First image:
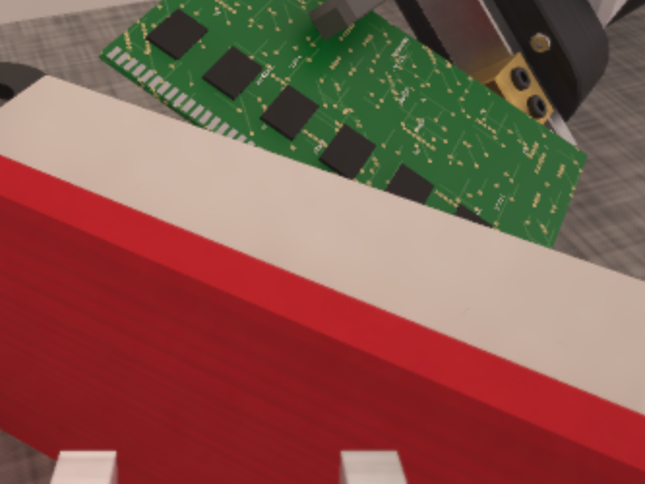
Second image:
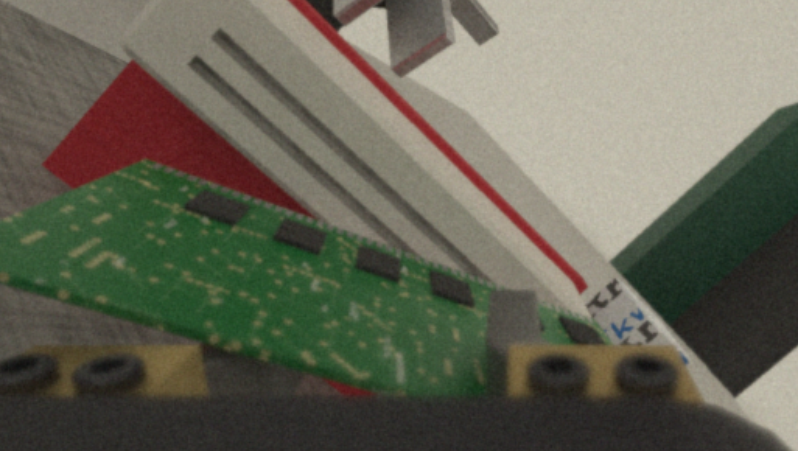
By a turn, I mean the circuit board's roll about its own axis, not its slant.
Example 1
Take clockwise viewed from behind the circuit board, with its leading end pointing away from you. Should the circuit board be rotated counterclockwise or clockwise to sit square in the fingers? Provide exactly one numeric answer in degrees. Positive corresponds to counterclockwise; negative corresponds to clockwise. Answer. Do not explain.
24
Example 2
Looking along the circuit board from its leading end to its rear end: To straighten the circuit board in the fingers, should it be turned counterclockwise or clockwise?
clockwise
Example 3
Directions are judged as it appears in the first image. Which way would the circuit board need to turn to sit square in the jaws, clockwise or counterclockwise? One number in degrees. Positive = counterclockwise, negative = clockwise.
-24
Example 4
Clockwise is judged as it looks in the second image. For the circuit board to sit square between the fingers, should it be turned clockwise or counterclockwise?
counterclockwise
